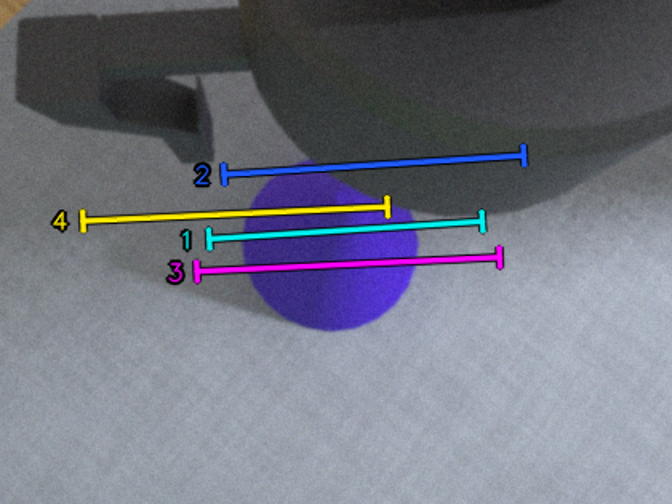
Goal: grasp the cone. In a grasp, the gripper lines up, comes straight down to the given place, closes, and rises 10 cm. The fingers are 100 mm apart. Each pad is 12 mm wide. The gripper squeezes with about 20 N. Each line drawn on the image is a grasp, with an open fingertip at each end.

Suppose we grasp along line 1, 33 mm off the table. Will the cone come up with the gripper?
Yes
